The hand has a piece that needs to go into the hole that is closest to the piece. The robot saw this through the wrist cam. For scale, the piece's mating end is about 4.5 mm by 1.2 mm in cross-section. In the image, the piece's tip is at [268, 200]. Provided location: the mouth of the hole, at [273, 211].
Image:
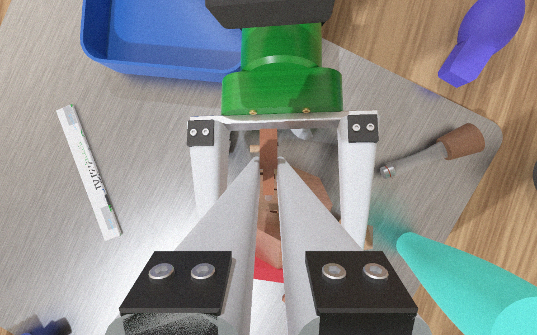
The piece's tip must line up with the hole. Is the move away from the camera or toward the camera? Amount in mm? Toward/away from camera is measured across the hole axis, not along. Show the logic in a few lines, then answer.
Tip at [268, 200], hole at [273, 211]
Gap along the axis ≈ 4.6 mm
Pushed straight in, it lands at [268, 204]
Its miss has a component of 6.4 px away from the camera
Scale that way ≈ 1.25 px/mm
Offset = 6.4 / 1.25 = 5.1 mm
Answer: 5.1 mm toward

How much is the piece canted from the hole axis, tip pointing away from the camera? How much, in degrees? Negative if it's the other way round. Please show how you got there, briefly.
If it were straight, the piece would be seen about 36° from end-on
It's seen about 29° from end-on
Its back end leans 36 - 29 = 7° toward the camera, so its tip points away from the camera
Answer: 7

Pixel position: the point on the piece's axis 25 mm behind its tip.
[268, 180]

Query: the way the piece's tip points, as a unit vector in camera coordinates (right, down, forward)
[0.00, 0.58, 0.82]

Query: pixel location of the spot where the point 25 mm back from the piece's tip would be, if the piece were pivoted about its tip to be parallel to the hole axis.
[269, 175]
